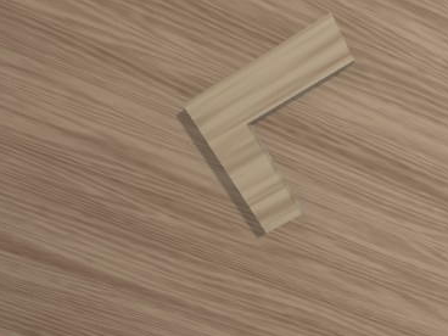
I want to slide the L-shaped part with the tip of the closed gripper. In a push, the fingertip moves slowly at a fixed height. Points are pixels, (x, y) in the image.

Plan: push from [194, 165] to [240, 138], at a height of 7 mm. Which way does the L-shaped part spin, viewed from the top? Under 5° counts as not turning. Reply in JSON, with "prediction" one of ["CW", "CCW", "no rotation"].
{"prediction": "no rotation"}
